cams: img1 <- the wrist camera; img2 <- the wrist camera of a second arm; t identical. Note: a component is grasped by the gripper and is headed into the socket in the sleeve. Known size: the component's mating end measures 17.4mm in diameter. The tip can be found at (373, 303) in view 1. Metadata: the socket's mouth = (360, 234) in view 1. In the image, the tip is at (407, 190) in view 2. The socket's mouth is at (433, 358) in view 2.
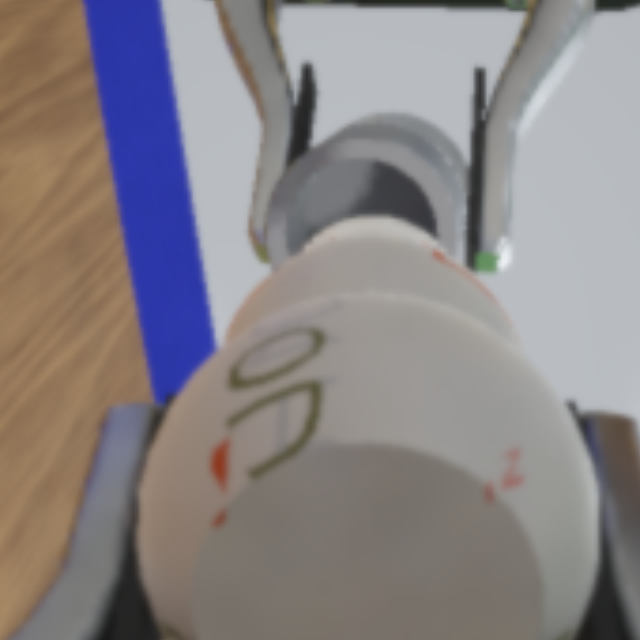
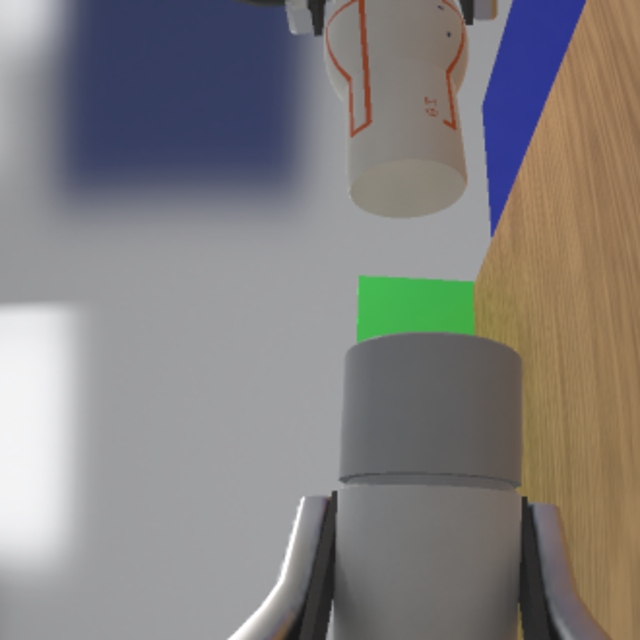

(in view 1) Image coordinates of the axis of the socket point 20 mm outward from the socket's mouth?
(337, 267)

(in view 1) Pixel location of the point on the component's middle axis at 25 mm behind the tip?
(371, 378)

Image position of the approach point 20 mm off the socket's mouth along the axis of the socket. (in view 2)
(437, 220)

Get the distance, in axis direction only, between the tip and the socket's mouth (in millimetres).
26.0

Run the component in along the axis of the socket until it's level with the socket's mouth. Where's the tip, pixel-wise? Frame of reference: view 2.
(400, 362)

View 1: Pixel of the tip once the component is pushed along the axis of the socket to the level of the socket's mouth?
(397, 255)

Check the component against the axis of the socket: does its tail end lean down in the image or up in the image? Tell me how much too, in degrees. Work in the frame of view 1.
1° down

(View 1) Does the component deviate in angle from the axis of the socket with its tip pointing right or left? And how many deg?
6° left

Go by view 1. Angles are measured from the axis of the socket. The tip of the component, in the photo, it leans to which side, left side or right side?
left

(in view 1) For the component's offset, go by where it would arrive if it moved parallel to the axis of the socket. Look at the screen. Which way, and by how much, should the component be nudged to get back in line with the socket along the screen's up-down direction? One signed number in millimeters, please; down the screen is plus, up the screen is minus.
-2.3 mm

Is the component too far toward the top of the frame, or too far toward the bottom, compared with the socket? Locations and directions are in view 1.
Too far toward the bottom
